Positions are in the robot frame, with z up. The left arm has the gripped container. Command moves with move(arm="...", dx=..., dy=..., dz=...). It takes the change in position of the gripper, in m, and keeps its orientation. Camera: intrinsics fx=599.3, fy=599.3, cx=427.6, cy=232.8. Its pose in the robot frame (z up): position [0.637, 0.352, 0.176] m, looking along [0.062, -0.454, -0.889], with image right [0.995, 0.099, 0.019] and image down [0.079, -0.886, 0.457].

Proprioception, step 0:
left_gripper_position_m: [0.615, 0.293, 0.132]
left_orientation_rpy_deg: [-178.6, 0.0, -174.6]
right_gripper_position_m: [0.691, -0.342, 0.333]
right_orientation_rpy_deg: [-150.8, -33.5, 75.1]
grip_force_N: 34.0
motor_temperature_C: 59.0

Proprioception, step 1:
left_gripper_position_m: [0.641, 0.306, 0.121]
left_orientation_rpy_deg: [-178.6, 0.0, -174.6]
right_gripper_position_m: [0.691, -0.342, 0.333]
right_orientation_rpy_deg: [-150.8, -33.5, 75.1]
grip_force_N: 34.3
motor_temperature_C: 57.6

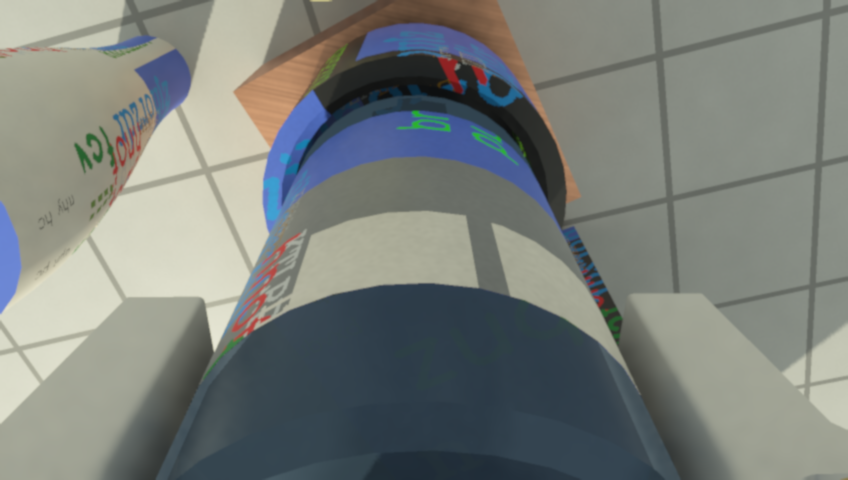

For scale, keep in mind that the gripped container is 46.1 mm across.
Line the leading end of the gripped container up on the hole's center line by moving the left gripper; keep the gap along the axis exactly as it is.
move(arm="left", dx=0.000, dy=-0.001, dz=0.000)
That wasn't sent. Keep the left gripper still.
move(arm="left", dx=0.000, dy=0.000, dz=0.000)
